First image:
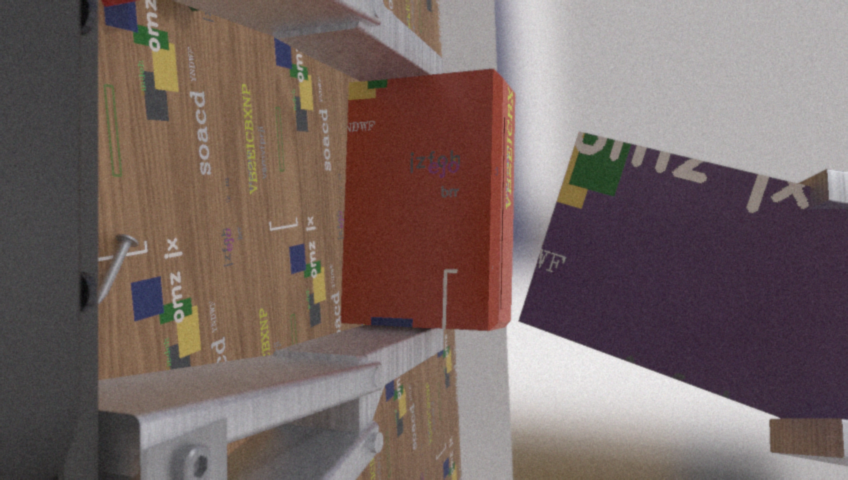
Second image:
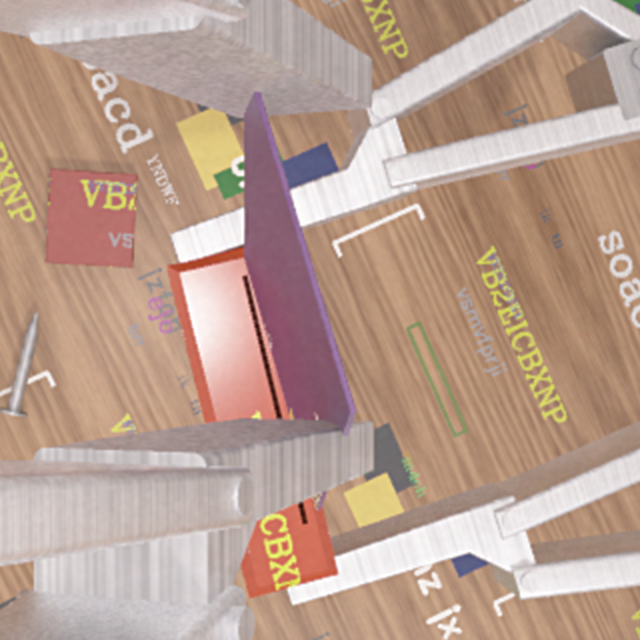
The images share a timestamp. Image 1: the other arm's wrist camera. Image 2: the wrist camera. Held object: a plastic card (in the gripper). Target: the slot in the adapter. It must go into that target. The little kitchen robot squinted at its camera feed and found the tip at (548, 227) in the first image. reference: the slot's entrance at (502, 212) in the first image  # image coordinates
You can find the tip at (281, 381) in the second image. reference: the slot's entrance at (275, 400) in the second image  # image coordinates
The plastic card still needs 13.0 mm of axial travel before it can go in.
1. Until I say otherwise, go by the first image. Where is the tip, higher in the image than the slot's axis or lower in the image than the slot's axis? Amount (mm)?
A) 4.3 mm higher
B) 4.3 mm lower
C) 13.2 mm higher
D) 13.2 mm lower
B
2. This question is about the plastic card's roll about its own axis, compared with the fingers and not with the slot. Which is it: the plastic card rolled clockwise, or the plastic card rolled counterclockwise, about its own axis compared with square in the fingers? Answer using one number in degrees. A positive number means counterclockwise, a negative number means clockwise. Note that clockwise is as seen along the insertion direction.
+15
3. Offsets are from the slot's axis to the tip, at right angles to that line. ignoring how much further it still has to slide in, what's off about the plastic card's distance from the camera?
it's too close
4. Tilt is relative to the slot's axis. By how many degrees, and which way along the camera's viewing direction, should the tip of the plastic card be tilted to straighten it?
3° toward the camera
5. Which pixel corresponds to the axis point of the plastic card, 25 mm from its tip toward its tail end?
(640, 255)
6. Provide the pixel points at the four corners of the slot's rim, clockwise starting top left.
(503, 120), (504, 121), (501, 305), (500, 305)
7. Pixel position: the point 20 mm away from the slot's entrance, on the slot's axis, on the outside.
(575, 211)
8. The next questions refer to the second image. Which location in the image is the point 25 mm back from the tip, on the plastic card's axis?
(285, 347)
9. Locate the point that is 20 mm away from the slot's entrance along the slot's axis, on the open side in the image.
(283, 406)
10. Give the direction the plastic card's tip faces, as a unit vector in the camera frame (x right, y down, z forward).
[-0.05, 0.26, 0.96]
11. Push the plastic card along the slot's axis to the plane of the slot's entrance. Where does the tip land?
(276, 378)
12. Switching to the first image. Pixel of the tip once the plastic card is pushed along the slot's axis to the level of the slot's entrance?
(501, 227)
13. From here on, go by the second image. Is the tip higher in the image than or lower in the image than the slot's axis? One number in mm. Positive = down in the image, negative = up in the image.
-4.6
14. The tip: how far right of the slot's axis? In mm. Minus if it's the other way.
+0.3
